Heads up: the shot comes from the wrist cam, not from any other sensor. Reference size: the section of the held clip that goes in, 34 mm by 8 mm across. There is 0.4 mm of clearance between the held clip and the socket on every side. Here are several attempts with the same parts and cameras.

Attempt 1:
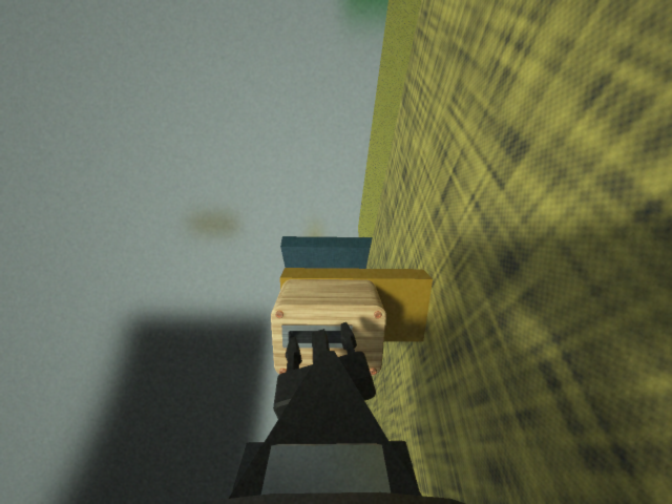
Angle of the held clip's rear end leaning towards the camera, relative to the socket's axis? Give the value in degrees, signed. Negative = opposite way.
0.6
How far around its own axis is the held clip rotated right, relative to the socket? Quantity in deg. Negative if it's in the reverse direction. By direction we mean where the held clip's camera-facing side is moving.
-15.5
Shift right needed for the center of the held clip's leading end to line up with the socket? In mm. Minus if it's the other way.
-1.5
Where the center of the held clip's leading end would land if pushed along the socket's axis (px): (321, 316)
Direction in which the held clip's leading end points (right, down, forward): [-0.11, -0.31, 0.95]

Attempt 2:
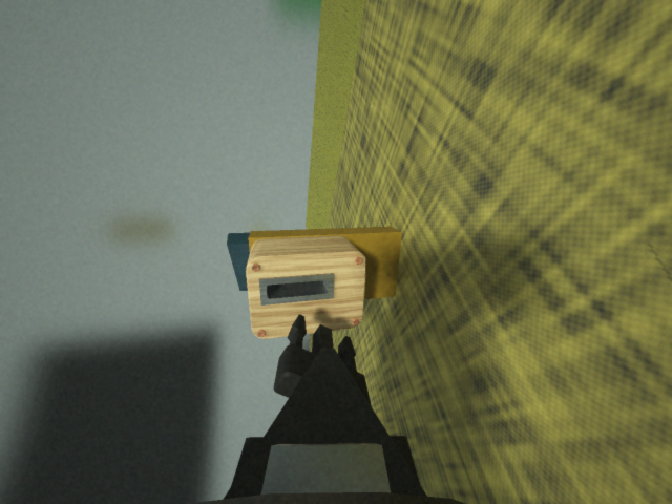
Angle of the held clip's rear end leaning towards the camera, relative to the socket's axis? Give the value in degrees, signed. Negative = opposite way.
0.0
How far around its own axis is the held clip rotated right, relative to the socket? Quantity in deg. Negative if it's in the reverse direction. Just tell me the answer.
30.0
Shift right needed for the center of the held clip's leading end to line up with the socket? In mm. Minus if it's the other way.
-6.5
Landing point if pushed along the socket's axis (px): (315, 308)
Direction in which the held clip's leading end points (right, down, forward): [-0.07, -0.34, 0.94]

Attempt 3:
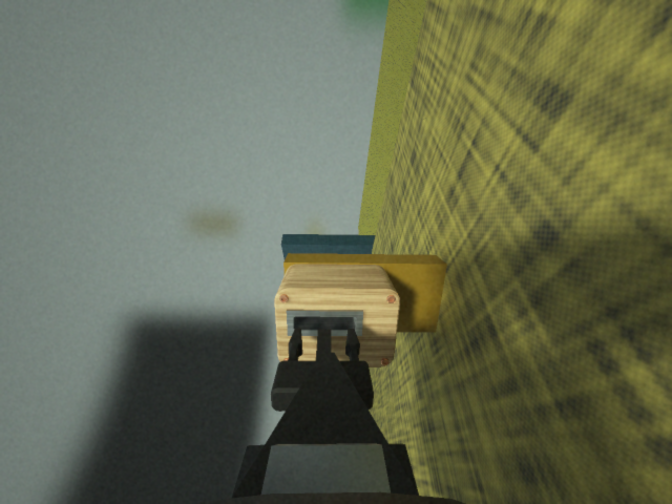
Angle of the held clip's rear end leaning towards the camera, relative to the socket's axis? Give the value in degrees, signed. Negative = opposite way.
0.0
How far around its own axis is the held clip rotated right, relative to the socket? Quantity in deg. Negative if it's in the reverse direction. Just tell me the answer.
0.0
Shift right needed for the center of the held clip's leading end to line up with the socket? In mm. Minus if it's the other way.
0.0
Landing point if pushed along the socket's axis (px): (324, 323)
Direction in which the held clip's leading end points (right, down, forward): [-0.02, -0.31, 0.95]

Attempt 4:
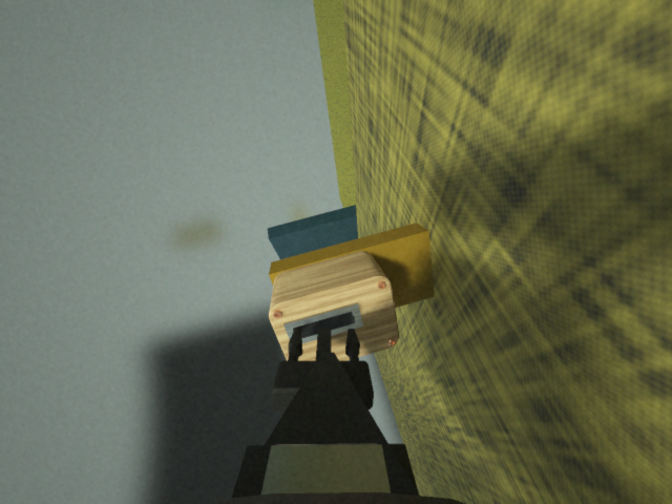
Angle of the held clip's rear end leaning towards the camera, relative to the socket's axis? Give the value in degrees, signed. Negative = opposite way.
5.1
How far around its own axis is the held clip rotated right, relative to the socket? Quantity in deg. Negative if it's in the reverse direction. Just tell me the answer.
14.6
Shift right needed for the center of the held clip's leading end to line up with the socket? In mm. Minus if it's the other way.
0.8
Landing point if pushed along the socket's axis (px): (322, 322)
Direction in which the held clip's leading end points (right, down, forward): [-0.02, -0.31, 0.95]

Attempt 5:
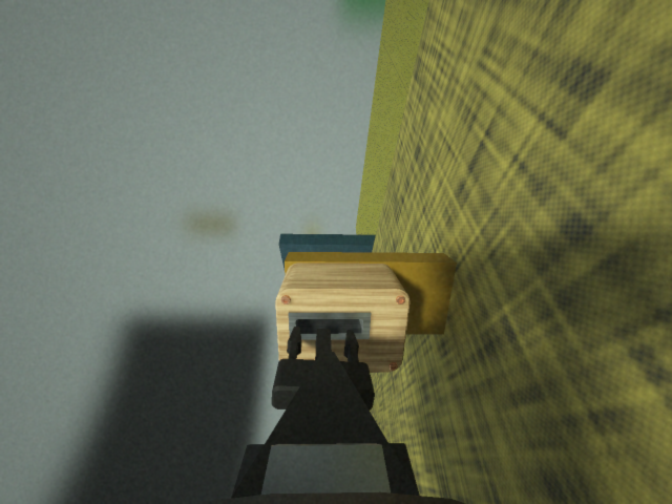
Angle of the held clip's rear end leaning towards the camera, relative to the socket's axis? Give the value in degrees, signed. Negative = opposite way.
0.0
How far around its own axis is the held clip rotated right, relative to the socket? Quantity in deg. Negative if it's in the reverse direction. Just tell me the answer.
5.1
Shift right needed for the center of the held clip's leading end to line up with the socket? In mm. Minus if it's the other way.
3.4
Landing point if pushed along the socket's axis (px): (323, 333)
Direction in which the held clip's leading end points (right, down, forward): [-0.05, -0.31, 0.95]
